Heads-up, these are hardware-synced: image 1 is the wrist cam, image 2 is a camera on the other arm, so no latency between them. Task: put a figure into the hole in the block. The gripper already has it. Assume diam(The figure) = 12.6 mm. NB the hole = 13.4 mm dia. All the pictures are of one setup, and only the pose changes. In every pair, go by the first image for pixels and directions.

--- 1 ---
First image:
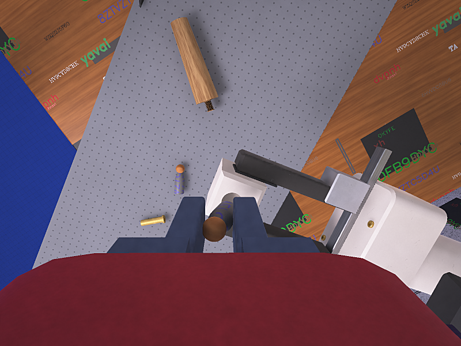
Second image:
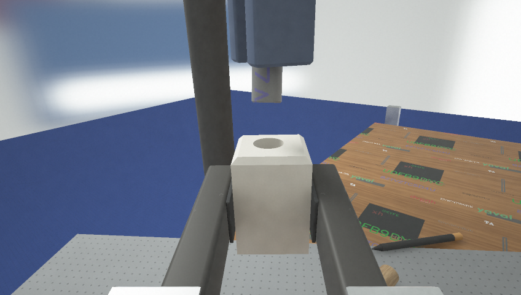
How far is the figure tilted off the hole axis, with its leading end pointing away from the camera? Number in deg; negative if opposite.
7
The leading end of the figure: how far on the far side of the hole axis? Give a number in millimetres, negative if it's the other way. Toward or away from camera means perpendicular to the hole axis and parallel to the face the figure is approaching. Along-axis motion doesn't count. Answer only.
-0.8
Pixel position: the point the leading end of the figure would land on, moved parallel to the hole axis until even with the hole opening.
(227, 201)
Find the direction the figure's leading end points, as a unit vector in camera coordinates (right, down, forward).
[0.16, -0.11, 0.98]

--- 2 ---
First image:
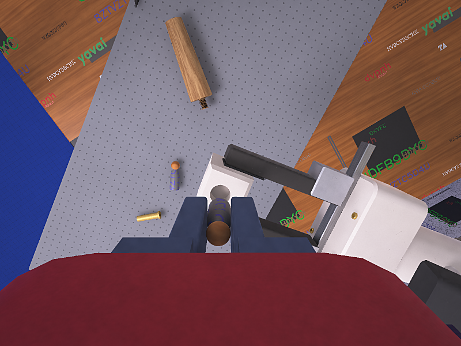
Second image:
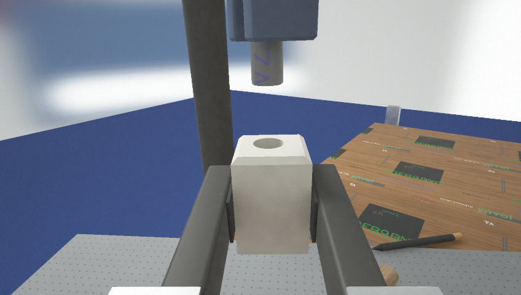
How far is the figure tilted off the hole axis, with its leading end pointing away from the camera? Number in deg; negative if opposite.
0
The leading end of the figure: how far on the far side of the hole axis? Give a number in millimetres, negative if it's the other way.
0.0
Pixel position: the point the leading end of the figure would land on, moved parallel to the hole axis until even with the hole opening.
(220, 194)
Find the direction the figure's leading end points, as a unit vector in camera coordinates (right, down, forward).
[-0.03, -0.23, 0.97]

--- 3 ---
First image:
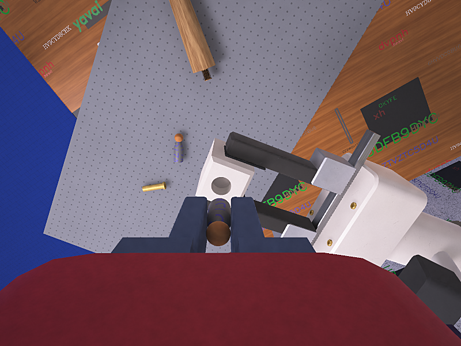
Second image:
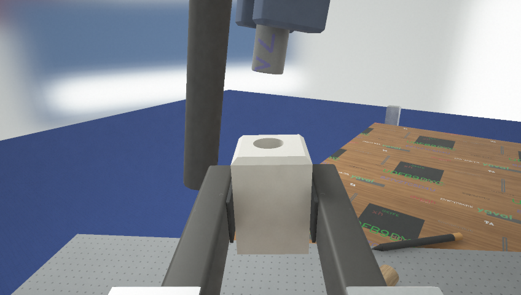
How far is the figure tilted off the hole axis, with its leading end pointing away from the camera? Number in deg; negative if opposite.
9
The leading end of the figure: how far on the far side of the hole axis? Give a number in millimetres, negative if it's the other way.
0.0
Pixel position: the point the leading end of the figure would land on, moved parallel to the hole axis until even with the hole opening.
(221, 186)
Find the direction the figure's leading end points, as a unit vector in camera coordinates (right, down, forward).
[-0.03, -0.23, 0.97]

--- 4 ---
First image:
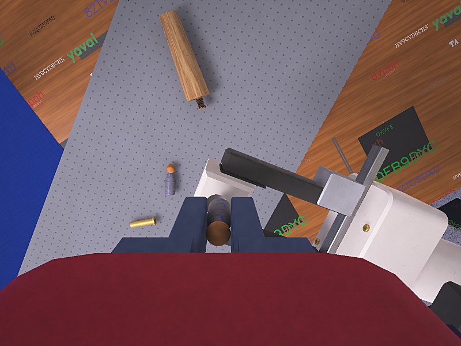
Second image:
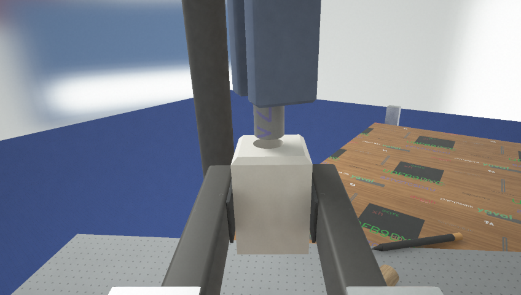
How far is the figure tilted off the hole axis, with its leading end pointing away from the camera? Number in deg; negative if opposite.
0
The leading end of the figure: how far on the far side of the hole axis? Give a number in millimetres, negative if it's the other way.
0.1
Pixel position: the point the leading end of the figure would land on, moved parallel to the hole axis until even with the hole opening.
(219, 205)
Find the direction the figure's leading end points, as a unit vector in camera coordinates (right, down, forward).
[-0.03, -0.23, 0.97]
